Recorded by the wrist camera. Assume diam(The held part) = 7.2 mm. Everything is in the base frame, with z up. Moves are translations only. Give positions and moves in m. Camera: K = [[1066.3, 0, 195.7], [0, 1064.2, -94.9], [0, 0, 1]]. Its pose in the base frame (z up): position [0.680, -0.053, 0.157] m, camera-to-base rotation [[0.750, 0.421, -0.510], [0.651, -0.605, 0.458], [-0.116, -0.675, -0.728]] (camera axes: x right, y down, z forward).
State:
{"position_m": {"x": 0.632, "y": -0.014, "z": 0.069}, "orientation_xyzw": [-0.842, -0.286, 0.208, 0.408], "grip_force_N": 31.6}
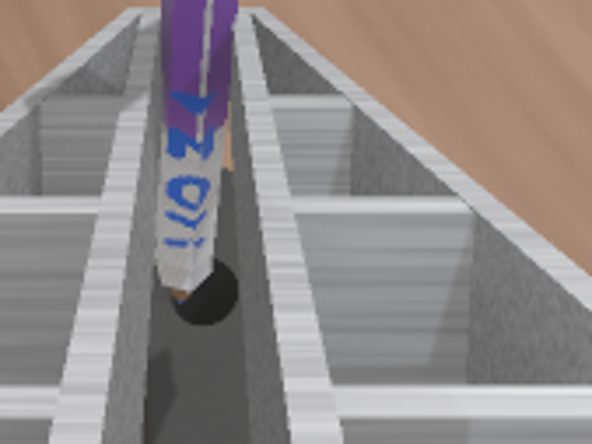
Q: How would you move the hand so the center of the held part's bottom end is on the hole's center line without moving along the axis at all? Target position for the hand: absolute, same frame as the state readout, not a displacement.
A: {"x": 0.631, "y": -0.009, "z": 0.069}
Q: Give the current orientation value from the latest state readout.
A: [-0.842, -0.286, 0.208, 0.408]
